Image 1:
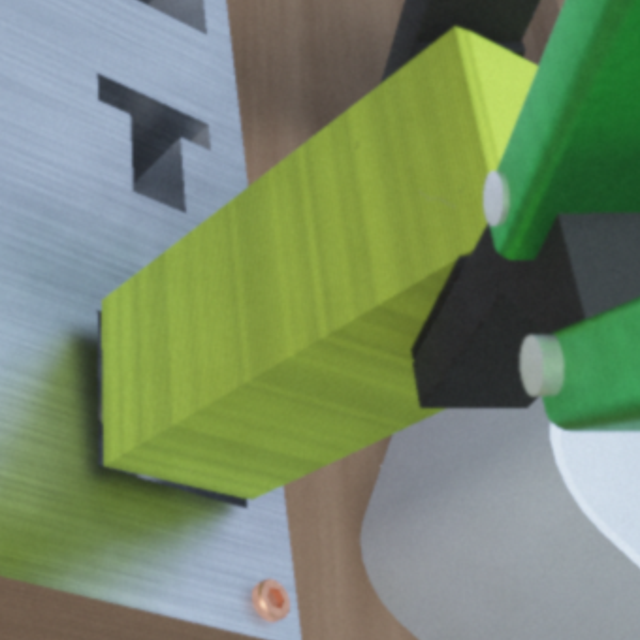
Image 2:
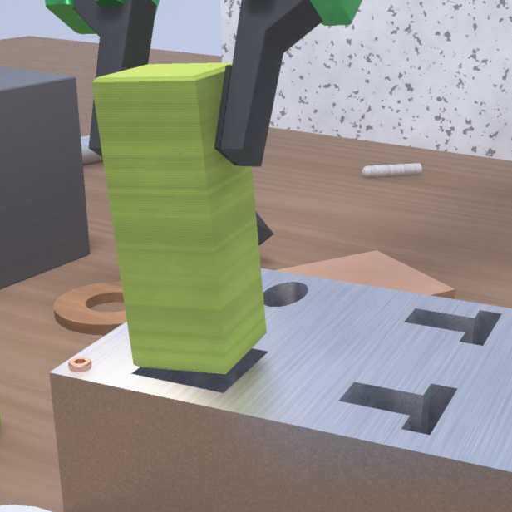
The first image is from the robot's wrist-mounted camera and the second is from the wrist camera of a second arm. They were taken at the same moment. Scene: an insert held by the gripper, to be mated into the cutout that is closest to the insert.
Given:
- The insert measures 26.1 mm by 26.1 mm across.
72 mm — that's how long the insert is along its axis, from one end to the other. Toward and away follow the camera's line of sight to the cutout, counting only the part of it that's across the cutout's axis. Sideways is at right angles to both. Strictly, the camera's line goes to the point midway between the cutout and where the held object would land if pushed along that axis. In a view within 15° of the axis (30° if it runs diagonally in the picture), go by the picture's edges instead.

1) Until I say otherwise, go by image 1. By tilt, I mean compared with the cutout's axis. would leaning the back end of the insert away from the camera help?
yes
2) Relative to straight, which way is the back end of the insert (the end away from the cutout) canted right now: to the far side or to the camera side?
Camera side
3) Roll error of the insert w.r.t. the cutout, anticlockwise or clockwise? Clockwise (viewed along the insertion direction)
Anticlockwise
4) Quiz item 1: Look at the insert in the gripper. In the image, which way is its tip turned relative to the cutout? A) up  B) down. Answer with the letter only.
A
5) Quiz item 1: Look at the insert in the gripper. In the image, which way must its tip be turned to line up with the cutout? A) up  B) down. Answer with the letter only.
B
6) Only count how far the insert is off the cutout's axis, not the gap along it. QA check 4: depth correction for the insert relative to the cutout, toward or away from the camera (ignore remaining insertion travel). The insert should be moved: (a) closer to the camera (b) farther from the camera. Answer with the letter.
b
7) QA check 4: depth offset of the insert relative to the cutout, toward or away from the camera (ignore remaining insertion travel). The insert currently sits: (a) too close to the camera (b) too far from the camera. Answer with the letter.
a
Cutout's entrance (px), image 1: (171, 407)
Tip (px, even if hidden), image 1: (172, 401)
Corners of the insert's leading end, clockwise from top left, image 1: (103, 309), (231, 348), (243, 494), (105, 462)
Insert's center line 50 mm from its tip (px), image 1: (416, 252)
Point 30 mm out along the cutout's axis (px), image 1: (300, 312)
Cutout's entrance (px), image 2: (201, 362)
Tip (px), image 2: (202, 351)
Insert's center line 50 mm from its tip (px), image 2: (180, 163)
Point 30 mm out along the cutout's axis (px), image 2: (198, 254)
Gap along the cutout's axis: 2.4 mm
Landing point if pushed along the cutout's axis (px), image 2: (202, 359)
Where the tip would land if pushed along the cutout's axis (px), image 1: (163, 408)
